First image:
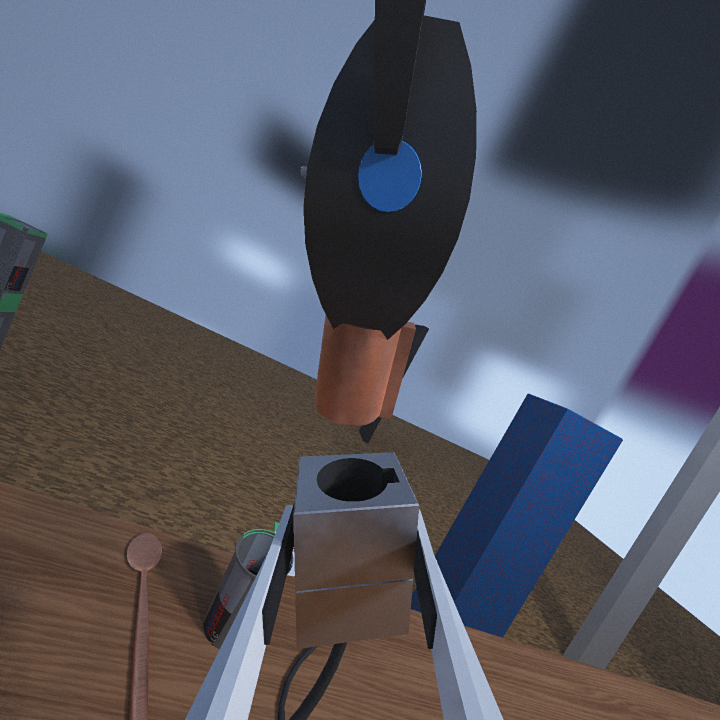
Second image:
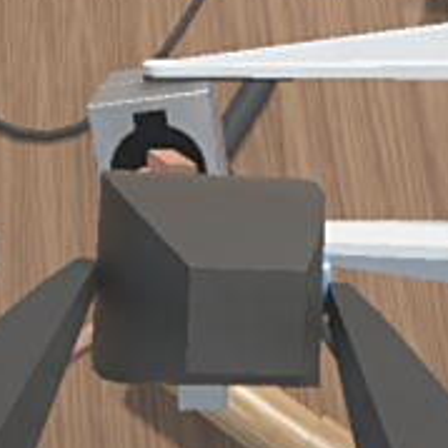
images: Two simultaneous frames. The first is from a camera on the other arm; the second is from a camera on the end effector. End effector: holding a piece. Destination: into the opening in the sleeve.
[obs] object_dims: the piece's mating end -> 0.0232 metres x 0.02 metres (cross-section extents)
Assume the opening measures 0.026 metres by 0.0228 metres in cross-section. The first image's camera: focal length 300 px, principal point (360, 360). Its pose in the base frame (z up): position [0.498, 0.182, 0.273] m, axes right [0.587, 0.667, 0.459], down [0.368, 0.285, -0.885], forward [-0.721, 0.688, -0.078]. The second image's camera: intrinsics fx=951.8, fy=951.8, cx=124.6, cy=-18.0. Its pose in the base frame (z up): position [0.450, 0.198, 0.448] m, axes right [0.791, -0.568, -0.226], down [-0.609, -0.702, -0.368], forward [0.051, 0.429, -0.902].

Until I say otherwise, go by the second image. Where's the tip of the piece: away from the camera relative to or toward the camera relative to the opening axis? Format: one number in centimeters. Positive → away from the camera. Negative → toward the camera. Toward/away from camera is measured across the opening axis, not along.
0.2
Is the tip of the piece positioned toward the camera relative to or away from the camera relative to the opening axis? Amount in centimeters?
0.2 cm away
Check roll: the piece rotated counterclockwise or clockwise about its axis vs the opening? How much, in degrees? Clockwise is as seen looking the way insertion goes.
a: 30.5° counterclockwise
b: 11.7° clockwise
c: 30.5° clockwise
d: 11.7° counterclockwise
b
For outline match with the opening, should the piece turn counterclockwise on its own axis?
Yes
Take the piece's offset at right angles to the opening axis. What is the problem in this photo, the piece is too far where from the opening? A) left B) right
B
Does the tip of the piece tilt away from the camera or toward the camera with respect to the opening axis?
Away
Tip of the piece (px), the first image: (347, 405)
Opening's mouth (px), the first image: (352, 477)
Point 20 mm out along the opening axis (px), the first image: (353, 419)
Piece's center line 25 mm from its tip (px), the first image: (362, 327)
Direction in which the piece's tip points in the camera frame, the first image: [-0.18, 0.89, 0.42]
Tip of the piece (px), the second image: (157, 214)
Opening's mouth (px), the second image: (158, 172)
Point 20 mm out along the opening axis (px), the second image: (151, 197)
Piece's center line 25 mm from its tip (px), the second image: (175, 236)
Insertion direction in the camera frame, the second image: [0.11, -0.07, 0.99]
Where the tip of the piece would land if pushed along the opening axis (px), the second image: (165, 180)
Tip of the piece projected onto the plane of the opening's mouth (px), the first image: (346, 480)
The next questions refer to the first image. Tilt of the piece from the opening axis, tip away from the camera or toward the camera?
Away
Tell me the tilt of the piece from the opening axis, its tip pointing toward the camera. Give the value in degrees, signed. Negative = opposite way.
-12.2
